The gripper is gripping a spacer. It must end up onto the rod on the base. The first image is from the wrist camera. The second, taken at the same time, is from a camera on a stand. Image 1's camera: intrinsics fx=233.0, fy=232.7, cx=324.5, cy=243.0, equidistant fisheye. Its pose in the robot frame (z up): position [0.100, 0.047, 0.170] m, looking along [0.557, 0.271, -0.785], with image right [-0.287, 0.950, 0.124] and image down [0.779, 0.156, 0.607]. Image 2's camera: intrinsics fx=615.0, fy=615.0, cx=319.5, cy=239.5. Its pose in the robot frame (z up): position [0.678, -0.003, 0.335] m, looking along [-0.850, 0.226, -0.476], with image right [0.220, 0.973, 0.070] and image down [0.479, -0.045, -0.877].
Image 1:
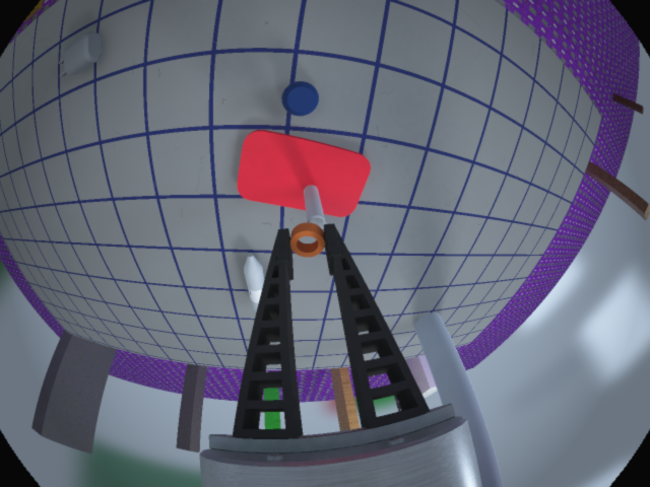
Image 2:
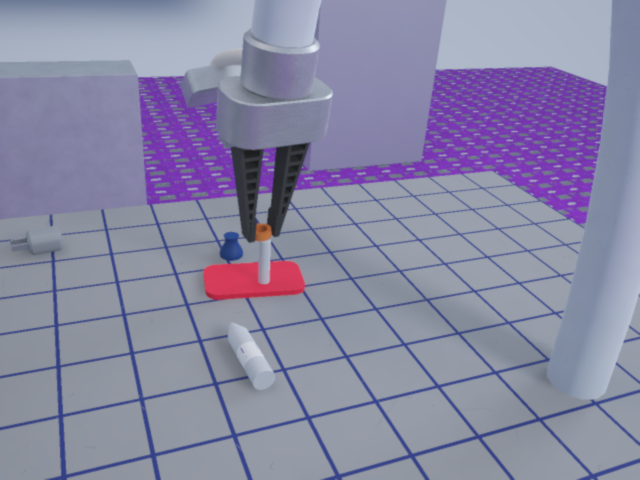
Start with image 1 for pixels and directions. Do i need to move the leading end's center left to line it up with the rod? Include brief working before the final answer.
Leading end at (307, 235), rod at (316, 224)
Gap along the axis ≈ 6.5 mm
Pushed straight on, it lands at (306, 229)
Its miss has a component of 10.2 px left
Scale that way ≈ 1.67 px/mm
Offset = 10.2 / 1.67 = 6.1 mm
So: No

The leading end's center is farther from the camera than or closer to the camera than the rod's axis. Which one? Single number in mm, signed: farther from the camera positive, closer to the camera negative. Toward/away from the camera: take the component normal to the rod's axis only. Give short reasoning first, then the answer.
Image 1: leading end at (307, 235), rod at (316, 224)
Image 2: leading end at (261, 236), rod at (265, 239)
Let g be the gap along the axis, d the offset away from image 1's camera, and s the offset to the right in image 1
s ≈ -6.1 mm
In image 1 it looks 5.7 mm out along the axis: 0.55 g + 0.84 d + 0.03 s = 5.7
In image 2 it looks 3.0 mm out along the axis: 0.88 g - 0.41 d + 0.25 s = 3.0
Solving: g = 6.4 mm, d = 2.8 mm
So: 2.8
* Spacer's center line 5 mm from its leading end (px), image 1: (307, 241)
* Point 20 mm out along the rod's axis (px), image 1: (320, 244)
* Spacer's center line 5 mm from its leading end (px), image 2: (260, 231)
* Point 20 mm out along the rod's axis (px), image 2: (265, 220)
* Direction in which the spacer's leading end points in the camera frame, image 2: [-0.02, 0.84, 0.55]
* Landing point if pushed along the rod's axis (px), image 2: (260, 242)
